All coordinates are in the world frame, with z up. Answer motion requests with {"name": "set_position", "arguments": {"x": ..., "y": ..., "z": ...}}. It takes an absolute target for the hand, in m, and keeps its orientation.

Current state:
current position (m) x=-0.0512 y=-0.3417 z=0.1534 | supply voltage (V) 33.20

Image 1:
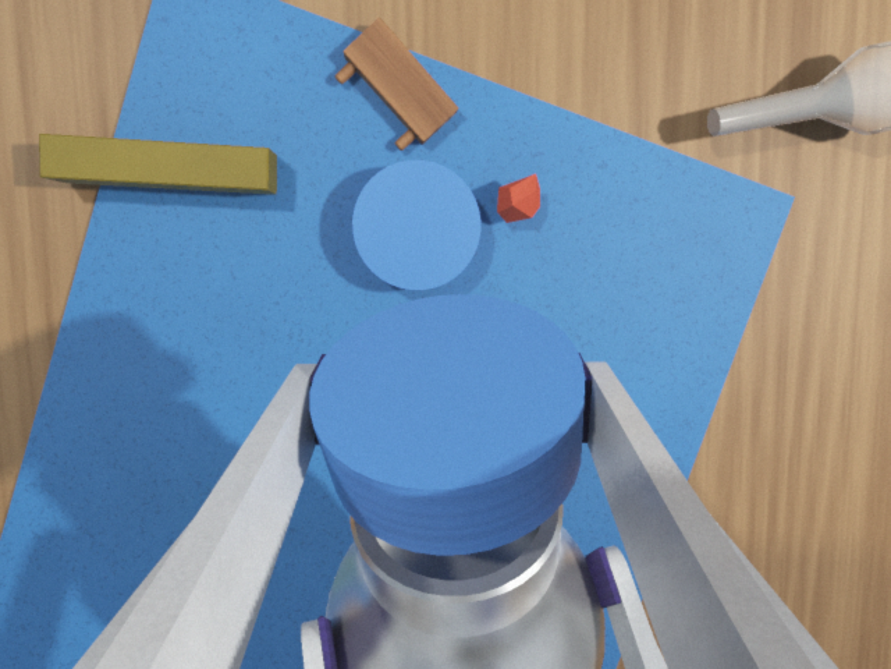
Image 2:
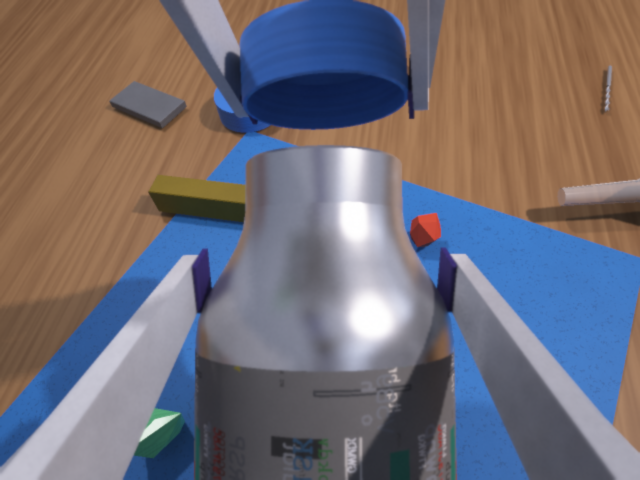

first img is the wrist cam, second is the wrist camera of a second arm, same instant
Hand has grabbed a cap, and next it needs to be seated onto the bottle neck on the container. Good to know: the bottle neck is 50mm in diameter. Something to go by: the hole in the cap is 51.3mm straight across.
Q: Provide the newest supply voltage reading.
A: 33.20 V
